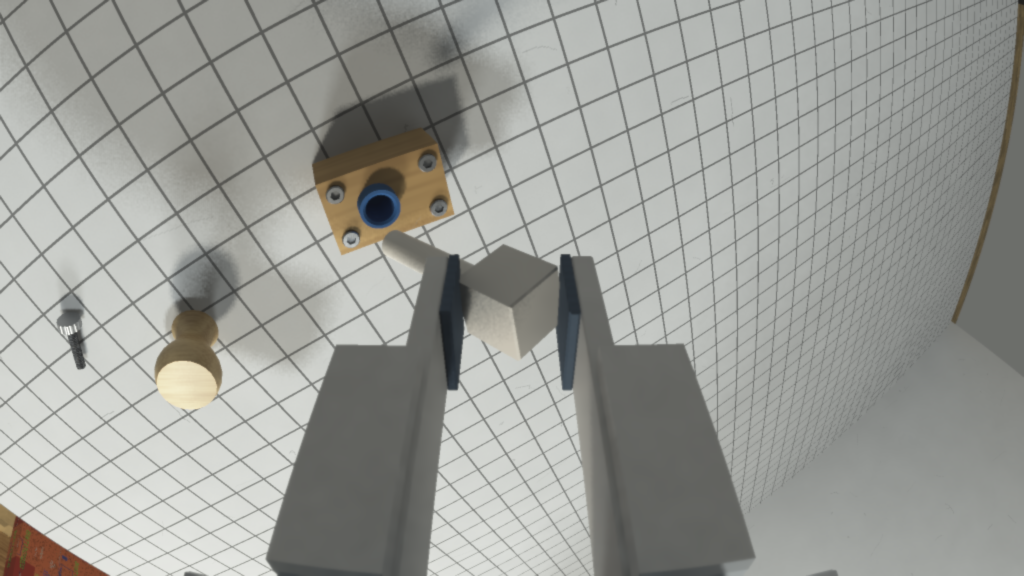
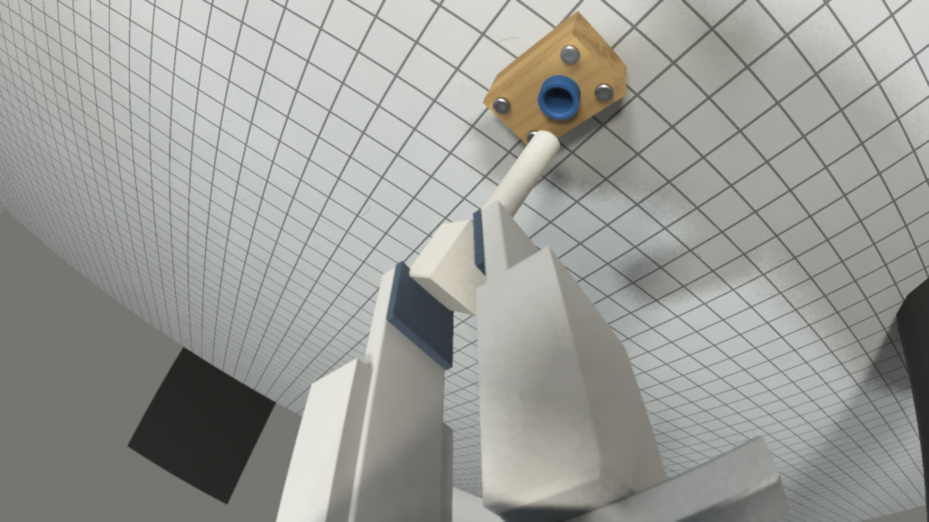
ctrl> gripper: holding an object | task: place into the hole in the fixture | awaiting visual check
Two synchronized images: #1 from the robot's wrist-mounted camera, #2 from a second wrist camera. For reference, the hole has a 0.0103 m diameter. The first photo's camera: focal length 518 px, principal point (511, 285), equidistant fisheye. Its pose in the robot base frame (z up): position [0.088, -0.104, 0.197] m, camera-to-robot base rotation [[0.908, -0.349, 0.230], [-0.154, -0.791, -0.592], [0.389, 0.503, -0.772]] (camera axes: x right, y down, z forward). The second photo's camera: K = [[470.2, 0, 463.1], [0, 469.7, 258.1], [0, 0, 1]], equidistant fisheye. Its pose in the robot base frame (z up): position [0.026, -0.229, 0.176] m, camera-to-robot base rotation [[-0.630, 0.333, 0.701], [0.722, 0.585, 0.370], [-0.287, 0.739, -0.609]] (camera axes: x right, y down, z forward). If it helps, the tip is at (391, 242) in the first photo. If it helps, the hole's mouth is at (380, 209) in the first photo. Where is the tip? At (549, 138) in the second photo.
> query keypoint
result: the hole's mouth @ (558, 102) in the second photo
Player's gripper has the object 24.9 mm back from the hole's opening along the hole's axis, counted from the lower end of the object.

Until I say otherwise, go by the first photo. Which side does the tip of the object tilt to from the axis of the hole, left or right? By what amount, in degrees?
Left, 24.2 degrees
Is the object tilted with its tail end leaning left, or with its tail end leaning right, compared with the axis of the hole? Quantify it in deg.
Right, 24.2 degrees
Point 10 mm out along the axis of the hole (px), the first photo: (385, 220)
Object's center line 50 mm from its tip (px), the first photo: (512, 301)
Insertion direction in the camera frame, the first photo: [-0.39, -0.50, 0.77]
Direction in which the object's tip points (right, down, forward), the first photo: [-0.74, -0.34, 0.59]
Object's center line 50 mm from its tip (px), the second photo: (458, 269)
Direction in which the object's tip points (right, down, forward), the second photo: [0.55, -0.79, 0.28]
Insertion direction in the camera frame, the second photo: [0.29, -0.74, 0.61]
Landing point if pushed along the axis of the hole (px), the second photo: (559, 99)
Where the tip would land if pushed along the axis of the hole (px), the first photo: (377, 211)
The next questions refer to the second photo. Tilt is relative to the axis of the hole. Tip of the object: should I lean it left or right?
Left.
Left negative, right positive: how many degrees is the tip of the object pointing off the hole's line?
15.6°
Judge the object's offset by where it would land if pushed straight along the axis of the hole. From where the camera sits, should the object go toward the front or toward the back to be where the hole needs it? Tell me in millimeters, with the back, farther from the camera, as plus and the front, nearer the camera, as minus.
+1.1 mm
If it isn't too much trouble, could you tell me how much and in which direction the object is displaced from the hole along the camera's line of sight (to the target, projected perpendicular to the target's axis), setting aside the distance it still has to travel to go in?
1.1 mm toward the camera
